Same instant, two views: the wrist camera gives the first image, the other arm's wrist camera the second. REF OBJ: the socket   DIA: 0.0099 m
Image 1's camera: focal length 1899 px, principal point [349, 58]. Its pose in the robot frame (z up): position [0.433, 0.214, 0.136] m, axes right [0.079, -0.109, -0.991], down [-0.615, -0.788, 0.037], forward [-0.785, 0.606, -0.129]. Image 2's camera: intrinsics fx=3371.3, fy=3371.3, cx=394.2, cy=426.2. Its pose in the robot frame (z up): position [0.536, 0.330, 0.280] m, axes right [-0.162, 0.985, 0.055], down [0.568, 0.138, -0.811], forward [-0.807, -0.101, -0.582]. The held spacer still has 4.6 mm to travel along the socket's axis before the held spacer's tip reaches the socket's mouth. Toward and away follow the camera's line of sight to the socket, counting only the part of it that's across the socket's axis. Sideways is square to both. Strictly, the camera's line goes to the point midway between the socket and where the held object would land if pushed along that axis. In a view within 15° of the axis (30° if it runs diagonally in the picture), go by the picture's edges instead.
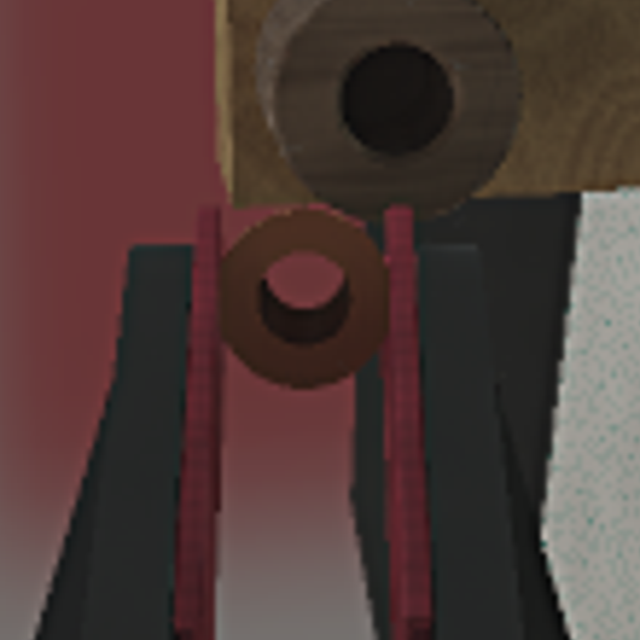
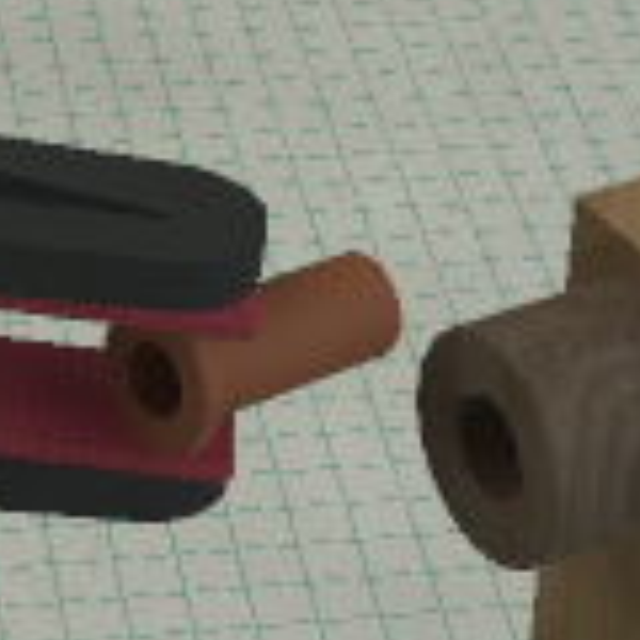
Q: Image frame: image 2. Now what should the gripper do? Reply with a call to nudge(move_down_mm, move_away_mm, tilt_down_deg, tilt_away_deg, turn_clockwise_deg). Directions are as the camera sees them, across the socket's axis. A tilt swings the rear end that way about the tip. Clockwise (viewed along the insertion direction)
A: nudge(15.1, -4.1, -2, 12, 0)
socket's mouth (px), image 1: [398, 102]
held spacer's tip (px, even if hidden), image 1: [304, 268]
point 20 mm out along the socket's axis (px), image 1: [440, 153]
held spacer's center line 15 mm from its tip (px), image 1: [304, 286]
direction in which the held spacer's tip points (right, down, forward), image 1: [-0.02, 0.02, 1.00]
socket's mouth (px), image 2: [484, 451]
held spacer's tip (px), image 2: [362, 304]
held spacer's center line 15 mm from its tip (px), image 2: [233, 351]
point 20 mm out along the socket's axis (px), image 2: [284, 519]
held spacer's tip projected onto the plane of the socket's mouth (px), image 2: [407, 290]
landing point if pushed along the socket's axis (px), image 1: [298, 253]
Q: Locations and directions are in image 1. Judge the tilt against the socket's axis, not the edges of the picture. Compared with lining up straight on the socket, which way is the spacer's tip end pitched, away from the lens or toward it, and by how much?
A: Away from the lens, 13°
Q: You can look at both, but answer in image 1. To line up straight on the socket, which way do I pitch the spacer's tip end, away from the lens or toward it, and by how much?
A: Toward the lens, 13°
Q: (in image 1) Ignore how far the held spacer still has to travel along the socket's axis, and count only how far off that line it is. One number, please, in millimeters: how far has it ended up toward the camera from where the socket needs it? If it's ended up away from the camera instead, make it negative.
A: -7 mm
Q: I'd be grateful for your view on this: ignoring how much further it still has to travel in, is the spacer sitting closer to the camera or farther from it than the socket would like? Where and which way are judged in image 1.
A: farther
